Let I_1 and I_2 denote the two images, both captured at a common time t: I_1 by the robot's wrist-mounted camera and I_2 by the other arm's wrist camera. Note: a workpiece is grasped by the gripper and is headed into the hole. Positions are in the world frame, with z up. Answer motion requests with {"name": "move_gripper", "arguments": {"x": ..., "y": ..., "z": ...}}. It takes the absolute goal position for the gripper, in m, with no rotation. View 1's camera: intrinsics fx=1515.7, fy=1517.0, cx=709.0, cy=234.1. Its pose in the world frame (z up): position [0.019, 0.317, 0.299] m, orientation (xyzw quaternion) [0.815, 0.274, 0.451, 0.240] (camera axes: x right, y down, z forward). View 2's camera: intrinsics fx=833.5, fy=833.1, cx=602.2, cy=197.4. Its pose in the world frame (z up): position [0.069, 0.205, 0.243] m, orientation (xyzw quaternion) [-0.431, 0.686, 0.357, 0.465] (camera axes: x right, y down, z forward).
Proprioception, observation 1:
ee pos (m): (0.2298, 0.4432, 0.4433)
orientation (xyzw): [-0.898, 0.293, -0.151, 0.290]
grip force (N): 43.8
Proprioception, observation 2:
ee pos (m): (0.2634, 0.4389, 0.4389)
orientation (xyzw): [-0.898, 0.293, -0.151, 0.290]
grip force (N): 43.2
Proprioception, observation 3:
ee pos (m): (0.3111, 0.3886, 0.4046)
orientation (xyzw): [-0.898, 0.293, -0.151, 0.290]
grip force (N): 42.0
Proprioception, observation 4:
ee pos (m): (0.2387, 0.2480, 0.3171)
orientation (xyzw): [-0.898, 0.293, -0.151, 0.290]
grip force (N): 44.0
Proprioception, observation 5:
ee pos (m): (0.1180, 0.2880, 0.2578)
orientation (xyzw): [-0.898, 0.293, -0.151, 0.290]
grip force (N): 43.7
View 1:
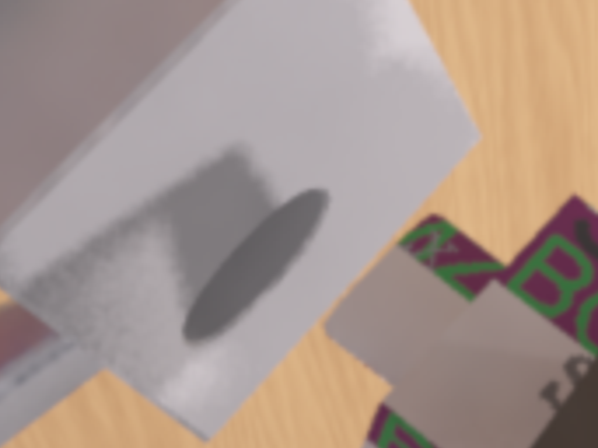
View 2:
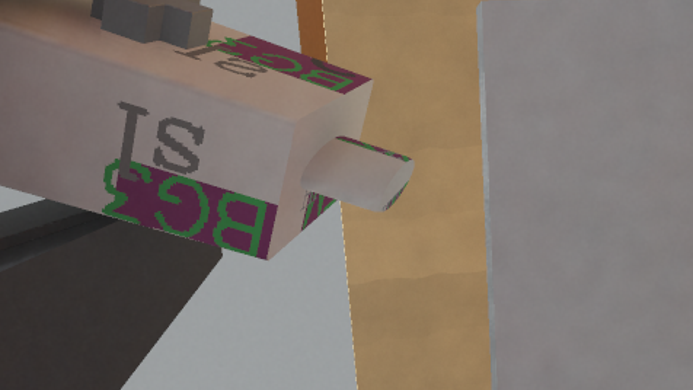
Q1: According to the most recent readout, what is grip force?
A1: 43.7 N
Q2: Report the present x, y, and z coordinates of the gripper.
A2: (0.1180, 0.2880, 0.2578)
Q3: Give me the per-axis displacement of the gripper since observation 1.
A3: (-0.1118, -0.1552, -0.1855)
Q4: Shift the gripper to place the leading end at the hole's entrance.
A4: {"name": "move_gripper", "arguments": {"x": 0.1176, "y": 0.2807, "z": 0.2495}}
